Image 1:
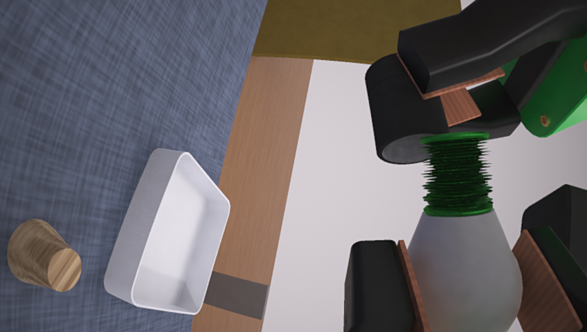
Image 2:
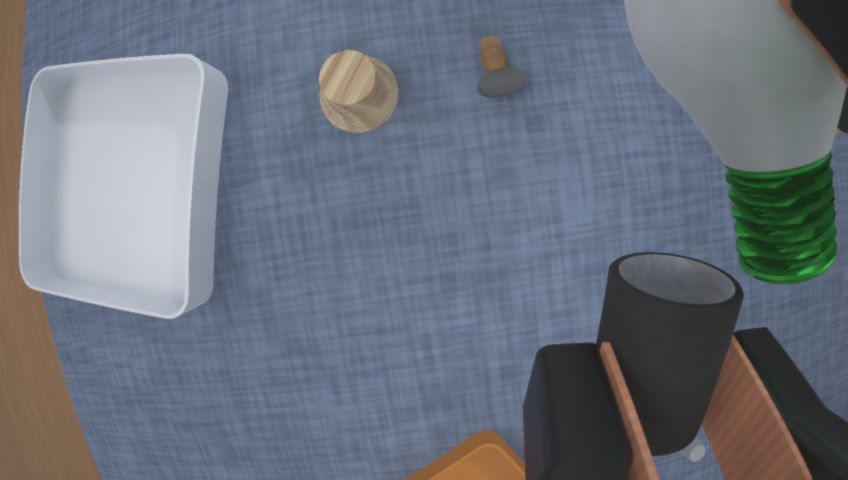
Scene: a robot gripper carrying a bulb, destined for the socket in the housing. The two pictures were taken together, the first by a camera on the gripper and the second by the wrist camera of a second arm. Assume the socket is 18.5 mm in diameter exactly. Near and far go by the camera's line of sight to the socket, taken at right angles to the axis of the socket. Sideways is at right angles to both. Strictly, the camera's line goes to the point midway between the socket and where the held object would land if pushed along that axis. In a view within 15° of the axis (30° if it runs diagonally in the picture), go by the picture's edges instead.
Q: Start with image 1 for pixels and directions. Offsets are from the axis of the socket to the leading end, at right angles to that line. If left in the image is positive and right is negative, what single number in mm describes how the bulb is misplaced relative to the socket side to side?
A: -11 mm
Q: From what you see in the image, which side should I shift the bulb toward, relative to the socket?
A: The left
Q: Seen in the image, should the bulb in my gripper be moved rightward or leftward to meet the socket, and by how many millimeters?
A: Leftward, 11 mm
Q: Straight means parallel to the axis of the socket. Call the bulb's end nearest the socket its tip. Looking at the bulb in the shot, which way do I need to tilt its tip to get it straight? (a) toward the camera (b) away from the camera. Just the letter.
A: b
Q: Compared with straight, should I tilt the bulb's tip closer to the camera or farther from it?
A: Farther from the camera.
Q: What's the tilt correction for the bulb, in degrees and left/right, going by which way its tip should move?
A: 8° left
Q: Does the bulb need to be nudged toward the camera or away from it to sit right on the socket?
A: Away from it
